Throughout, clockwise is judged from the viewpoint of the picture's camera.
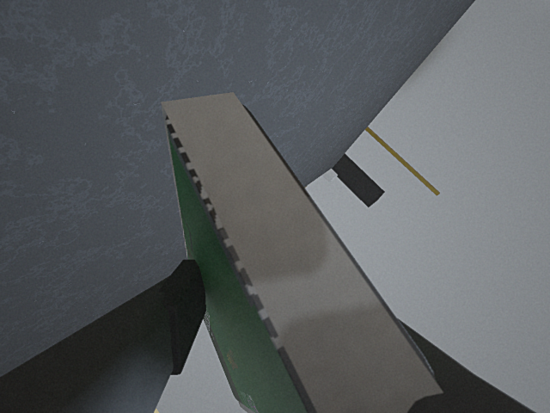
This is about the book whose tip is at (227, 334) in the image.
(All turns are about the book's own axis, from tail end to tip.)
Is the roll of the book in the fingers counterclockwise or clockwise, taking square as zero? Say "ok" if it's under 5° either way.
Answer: Counterclockwise
